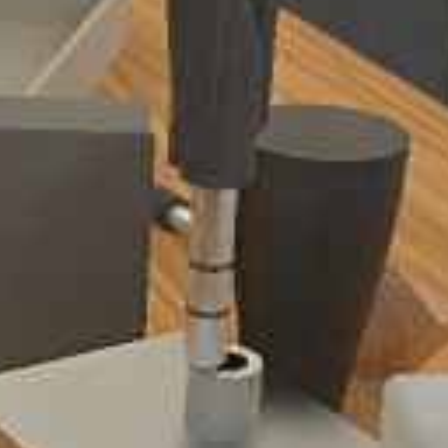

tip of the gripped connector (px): (203, 363)
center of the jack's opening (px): (225, 361)
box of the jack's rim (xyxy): [201, 350, 248, 371]
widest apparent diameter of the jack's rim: 47 px
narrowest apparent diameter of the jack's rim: 21 px
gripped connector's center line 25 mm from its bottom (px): (213, 208)
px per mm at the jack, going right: 6.7
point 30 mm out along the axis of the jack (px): (239, 172)
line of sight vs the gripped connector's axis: 61 degrees
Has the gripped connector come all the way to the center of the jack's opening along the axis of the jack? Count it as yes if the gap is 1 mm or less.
yes
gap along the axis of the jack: 0.2 mm
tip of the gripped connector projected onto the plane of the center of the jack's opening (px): (203, 364)
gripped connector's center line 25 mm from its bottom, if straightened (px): (215, 206)
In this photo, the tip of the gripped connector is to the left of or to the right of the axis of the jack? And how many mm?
left, 3.1 mm
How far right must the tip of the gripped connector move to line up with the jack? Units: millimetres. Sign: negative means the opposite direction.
3.1
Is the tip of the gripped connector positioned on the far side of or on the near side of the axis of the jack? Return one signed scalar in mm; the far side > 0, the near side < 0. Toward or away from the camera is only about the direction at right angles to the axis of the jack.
-1.6
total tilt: 2 degrees
